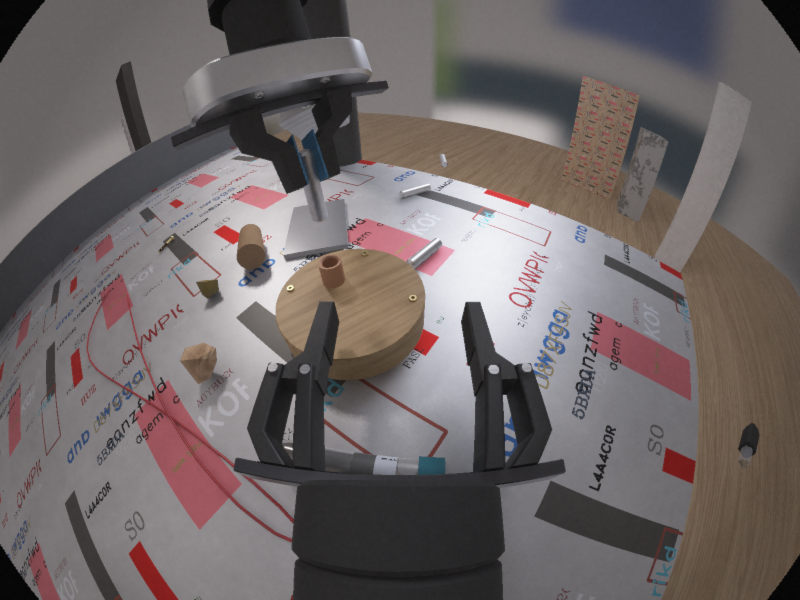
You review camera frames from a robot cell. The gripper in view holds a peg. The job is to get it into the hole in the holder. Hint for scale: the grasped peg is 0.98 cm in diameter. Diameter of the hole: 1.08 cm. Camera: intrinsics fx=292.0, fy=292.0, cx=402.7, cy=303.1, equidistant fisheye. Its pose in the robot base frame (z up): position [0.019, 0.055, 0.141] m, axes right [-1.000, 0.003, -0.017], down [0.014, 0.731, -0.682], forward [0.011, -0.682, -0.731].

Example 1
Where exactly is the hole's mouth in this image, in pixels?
x=329, y=261
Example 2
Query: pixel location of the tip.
x=320, y=219
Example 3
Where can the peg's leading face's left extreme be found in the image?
x=315, y=220
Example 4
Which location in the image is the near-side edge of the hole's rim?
x=330, y=266
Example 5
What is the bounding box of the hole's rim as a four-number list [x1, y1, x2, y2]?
[321, 256, 337, 266]
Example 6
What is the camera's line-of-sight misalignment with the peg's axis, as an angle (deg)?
62°
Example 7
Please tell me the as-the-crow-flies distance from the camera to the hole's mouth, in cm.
19.1 cm
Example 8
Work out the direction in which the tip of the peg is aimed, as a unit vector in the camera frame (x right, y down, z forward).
[0.07, 0.68, 0.73]
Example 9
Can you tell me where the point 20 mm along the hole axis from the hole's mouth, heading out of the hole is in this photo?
x=323, y=235
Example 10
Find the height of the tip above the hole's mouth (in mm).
31.7 mm
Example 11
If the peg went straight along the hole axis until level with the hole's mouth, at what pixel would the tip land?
x=329, y=261
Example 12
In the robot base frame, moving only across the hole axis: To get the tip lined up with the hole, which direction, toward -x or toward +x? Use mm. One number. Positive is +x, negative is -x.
+0.1
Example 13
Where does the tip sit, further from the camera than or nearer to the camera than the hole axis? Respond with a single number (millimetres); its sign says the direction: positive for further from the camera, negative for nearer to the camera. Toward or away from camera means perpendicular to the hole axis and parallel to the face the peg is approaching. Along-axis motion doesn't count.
+0.1
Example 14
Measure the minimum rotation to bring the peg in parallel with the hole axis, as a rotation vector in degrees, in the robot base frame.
[0, -3, 0]
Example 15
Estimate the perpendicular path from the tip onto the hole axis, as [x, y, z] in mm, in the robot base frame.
[0.1, 0.1, 0.0]
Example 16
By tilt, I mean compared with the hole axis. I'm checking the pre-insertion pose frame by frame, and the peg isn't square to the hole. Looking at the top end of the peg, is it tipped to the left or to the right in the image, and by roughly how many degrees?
To the left, about 3°
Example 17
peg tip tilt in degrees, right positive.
3
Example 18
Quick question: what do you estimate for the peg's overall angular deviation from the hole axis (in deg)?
3°
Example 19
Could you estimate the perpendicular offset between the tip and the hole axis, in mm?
0.2 mm
